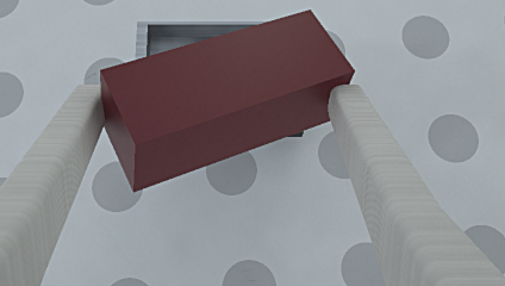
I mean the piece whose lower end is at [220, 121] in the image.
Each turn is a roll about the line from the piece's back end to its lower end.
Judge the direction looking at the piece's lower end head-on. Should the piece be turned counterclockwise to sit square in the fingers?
yes
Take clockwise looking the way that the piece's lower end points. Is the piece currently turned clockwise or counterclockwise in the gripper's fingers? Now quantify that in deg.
counterclockwise, 26°
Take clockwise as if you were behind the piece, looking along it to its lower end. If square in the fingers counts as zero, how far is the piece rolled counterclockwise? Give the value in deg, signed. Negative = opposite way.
26
